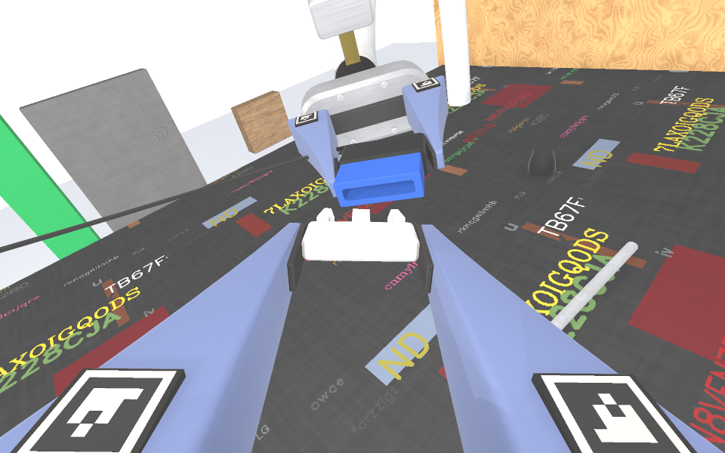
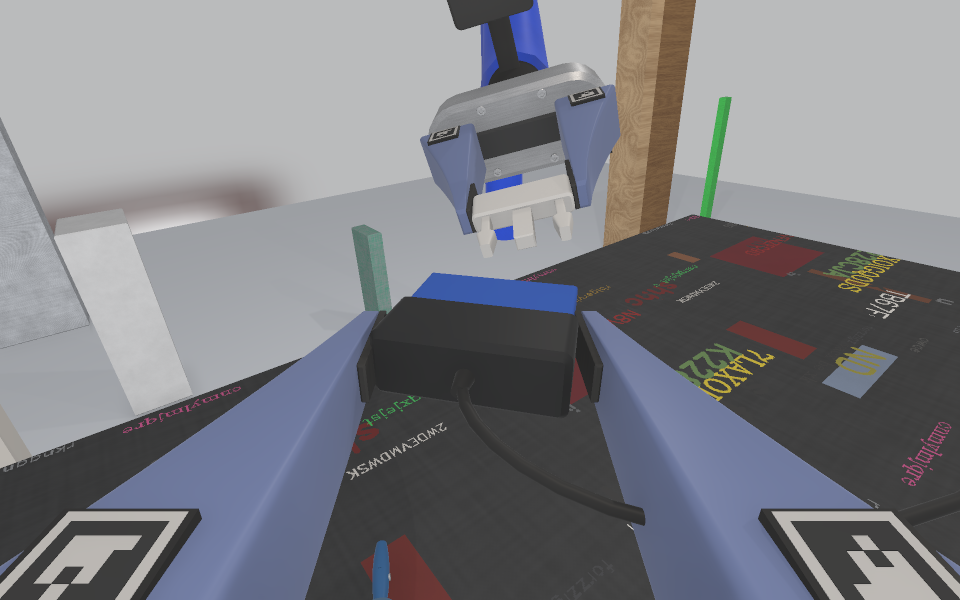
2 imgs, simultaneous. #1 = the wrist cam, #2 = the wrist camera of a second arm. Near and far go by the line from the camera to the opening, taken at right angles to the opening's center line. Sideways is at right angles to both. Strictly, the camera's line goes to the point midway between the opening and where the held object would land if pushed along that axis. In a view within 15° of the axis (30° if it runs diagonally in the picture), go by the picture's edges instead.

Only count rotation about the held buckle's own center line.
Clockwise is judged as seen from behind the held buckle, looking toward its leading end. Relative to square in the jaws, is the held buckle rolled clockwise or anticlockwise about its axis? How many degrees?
0°

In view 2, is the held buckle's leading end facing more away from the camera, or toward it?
Toward

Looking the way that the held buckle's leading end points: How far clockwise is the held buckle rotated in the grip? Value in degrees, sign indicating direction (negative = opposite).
0
